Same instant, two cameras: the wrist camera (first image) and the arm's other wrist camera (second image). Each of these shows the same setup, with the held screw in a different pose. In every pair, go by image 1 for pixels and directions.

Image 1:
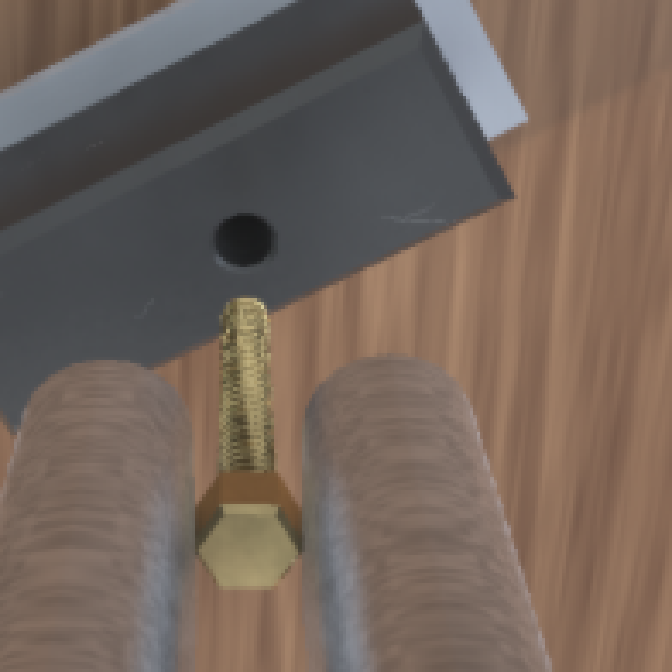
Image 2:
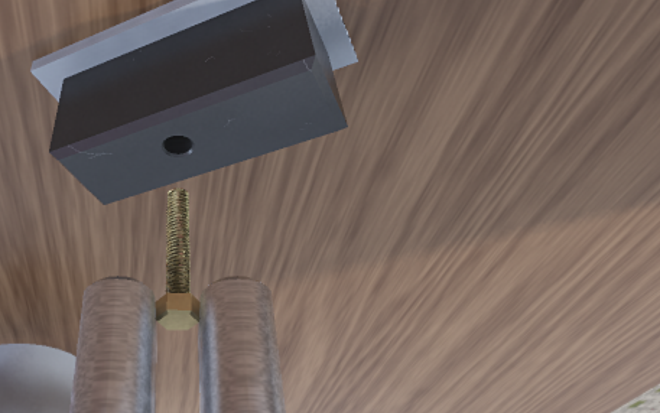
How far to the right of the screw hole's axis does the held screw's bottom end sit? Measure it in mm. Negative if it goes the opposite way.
0

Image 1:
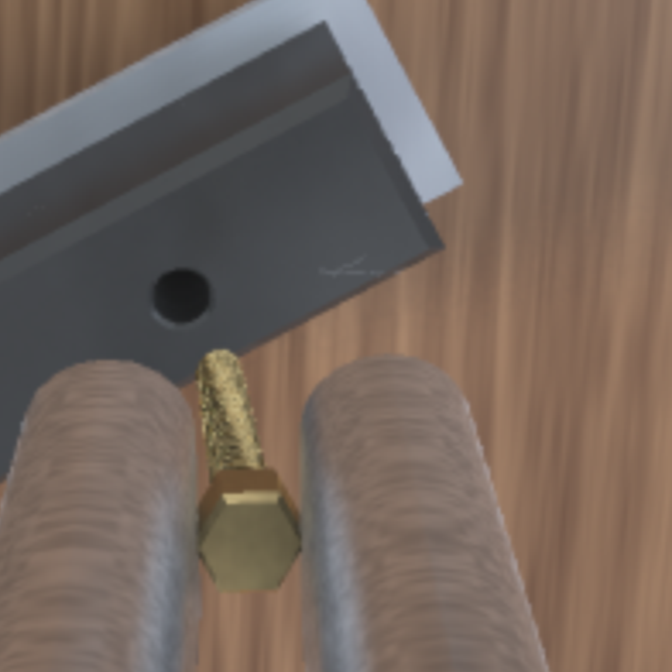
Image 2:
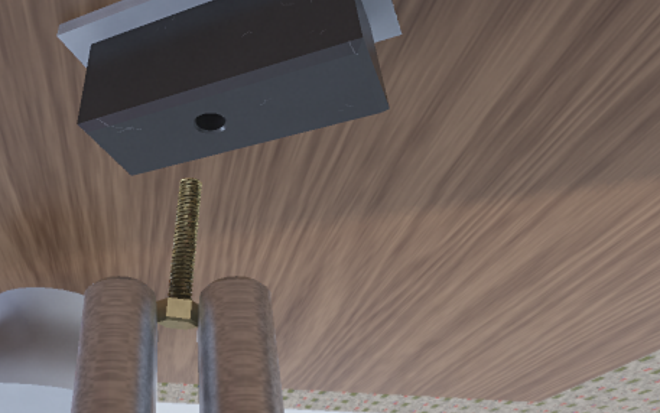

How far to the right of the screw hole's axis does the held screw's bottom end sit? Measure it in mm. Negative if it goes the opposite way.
3

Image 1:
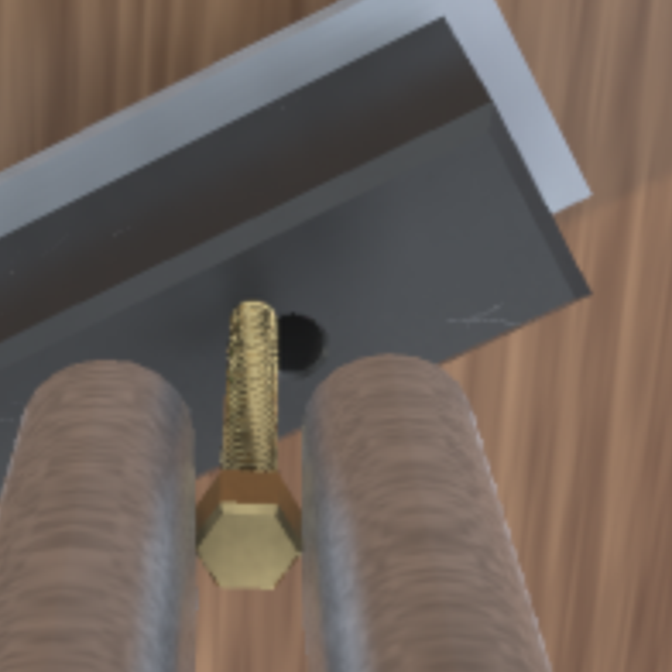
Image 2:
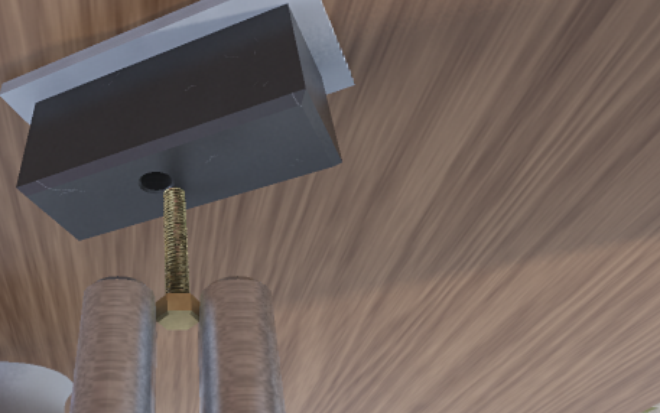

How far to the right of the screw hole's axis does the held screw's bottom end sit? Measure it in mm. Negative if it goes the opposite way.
-3

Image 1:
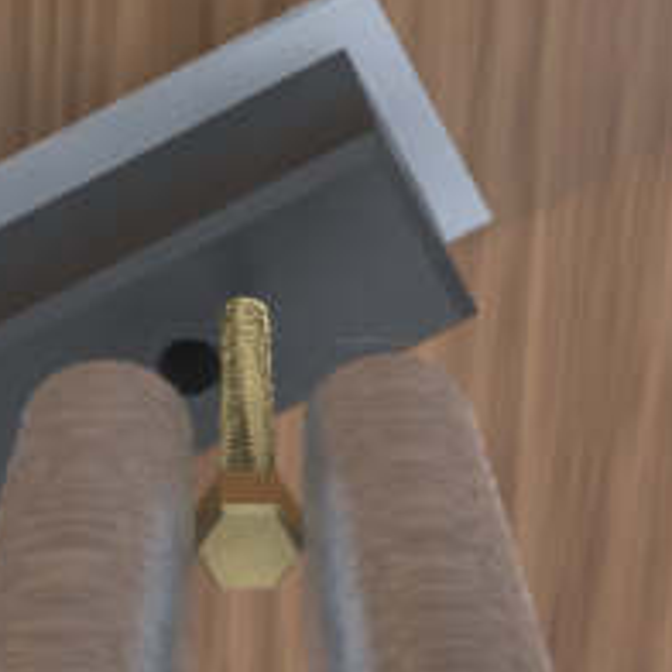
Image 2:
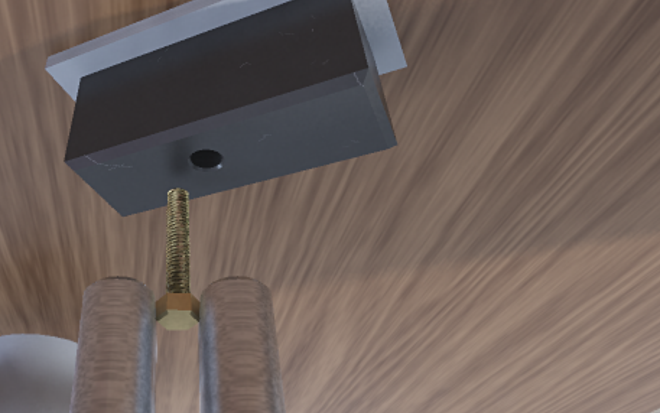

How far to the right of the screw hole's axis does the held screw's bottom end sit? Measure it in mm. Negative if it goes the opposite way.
5

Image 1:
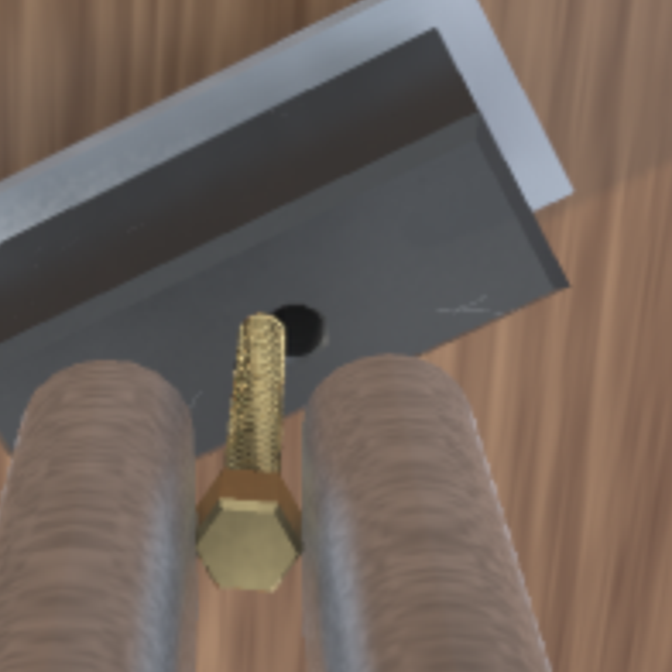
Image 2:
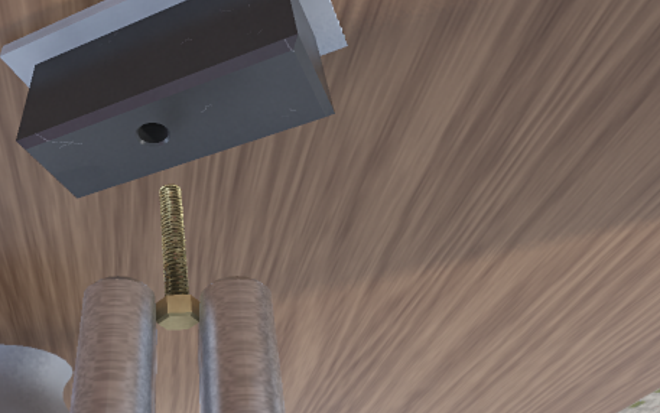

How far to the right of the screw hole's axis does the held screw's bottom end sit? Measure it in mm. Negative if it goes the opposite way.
-3
